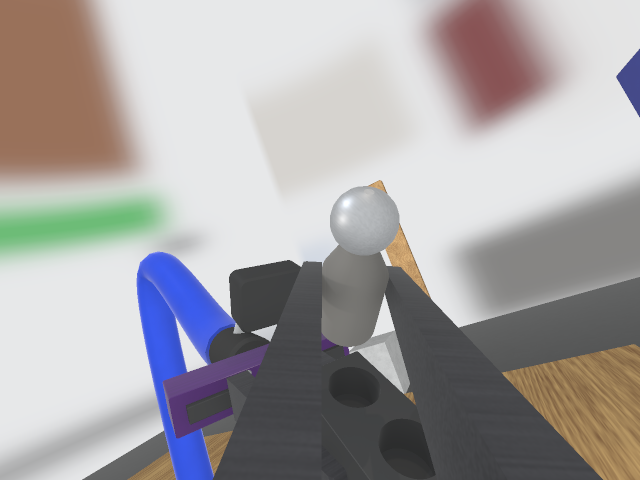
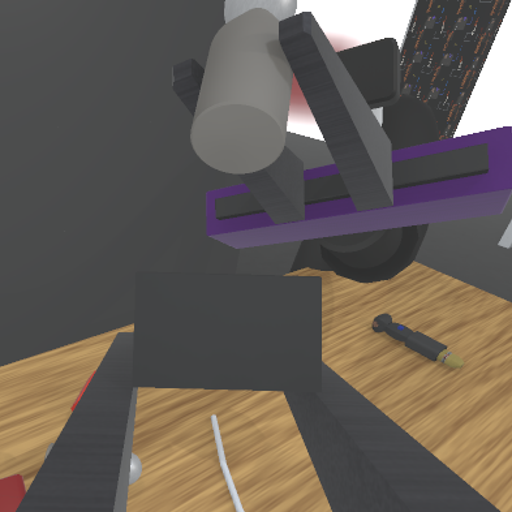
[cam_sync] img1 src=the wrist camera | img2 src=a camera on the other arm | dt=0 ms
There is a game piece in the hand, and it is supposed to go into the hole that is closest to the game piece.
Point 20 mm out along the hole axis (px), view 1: [357, 349]
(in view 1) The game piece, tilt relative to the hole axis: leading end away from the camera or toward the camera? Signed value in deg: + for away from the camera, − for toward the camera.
20
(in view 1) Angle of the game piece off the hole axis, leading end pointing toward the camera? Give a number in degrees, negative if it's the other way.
-20
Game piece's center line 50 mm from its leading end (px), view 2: [260, 8]
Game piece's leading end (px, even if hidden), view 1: [346, 321]
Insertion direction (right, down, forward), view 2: [-0.03, 1.00, -0.07]
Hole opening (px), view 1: [354, 385]
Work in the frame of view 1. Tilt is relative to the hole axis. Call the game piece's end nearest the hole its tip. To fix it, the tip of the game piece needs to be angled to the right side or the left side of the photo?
It needs to be angled to the right side.
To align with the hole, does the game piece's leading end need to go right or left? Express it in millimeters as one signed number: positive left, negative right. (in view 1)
-6
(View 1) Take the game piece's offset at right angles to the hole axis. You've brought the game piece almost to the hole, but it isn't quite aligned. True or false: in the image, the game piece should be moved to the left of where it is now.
False
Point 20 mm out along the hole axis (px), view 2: [208, 204]
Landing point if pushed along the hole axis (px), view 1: [340, 389]
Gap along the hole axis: 35 mm
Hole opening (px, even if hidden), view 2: [207, 286]
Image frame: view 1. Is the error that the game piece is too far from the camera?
No
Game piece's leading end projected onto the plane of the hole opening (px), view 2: [234, 286]
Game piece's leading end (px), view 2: [236, 142]
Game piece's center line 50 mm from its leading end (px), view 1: [363, 222]
